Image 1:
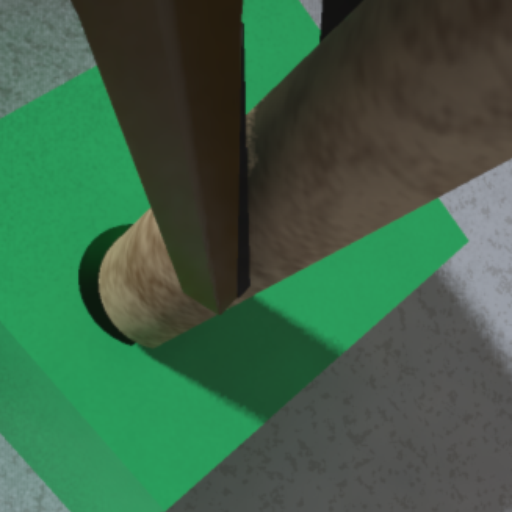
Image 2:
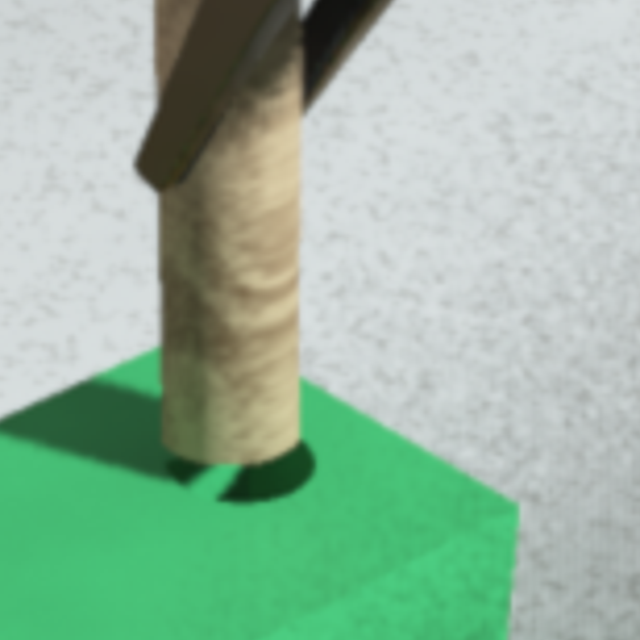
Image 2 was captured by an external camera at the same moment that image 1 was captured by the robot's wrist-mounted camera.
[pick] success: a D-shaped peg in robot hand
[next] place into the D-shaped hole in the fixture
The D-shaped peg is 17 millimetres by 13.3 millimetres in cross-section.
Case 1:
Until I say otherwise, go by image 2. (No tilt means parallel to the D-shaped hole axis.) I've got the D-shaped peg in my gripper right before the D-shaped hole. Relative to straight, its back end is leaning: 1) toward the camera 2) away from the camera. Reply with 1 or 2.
2
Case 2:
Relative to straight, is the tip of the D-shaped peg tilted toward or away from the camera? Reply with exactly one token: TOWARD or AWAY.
TOWARD
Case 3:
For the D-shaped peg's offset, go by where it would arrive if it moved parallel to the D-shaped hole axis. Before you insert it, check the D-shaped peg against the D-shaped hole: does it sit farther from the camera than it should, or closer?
Farther
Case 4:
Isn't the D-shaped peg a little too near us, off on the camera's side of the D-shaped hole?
No
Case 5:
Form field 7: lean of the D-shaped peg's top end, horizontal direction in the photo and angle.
Left, 2.7°
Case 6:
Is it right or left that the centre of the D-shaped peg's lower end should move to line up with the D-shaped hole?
right
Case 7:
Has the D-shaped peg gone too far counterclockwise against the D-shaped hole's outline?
Yes
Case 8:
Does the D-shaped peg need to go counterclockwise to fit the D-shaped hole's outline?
No
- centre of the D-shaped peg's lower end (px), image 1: (159, 289)
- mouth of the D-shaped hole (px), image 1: (144, 286)
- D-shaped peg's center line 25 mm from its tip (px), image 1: (229, 240)
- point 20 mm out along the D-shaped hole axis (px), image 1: (187, 233)
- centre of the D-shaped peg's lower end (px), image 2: (229, 431)
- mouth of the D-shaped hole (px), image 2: (239, 461)
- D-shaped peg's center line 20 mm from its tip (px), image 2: (228, 278)
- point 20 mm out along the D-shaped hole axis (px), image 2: (246, 316)
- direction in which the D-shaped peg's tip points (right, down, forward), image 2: [0.02, 0.82, 0.58]
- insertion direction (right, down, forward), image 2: [-0.03, 0.76, 0.64]
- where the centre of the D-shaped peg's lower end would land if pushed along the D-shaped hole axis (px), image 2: (228, 455)
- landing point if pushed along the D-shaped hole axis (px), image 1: (153, 296)
